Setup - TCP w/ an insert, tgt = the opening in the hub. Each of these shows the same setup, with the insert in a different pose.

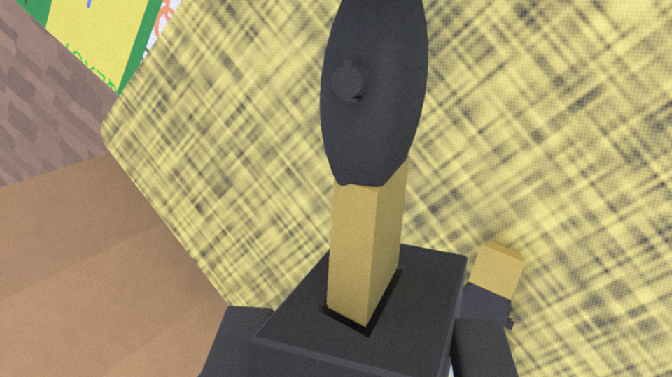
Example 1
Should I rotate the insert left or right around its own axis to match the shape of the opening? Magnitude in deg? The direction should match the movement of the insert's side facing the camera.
0 degrees
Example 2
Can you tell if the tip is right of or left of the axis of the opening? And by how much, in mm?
0 mm
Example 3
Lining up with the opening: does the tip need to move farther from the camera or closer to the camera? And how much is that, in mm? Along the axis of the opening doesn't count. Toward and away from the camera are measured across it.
0 mm
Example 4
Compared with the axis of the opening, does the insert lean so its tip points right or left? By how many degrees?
0 degrees
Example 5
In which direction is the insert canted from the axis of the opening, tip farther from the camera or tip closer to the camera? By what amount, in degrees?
0 degrees
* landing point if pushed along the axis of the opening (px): x=362, y=291

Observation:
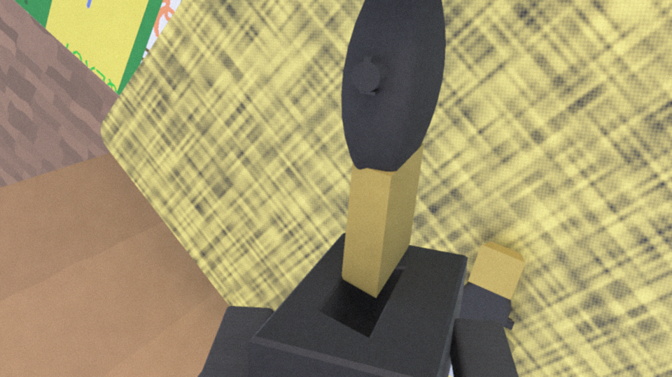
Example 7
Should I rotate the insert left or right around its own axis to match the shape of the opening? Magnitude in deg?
3 degrees right
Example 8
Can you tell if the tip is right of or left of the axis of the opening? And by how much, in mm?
2 mm right
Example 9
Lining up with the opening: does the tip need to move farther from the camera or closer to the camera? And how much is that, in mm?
11 mm closer
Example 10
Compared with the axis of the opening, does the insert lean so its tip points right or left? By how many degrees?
1 degree left
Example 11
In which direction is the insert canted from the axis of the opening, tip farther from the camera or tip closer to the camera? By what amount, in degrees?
3 degrees farther
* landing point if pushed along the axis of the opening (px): x=374, y=268

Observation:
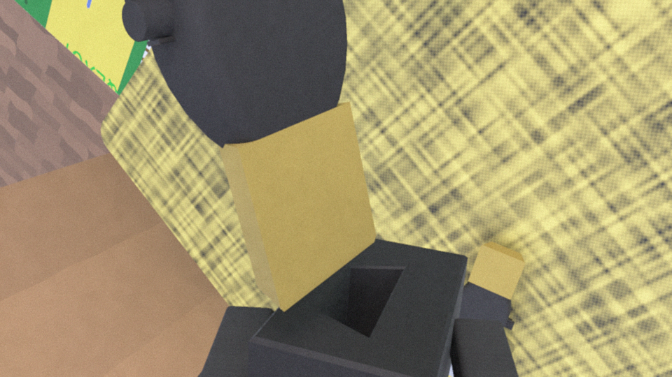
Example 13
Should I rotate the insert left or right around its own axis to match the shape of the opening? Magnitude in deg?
19 degrees right
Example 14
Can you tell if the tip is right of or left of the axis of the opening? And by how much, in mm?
9 mm left
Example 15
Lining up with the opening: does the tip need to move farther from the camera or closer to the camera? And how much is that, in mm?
15 mm farther
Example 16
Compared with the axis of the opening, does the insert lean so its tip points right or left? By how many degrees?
15 degrees right
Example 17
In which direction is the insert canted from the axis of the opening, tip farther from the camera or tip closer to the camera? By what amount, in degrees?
0 degrees
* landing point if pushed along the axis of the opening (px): x=311, y=329
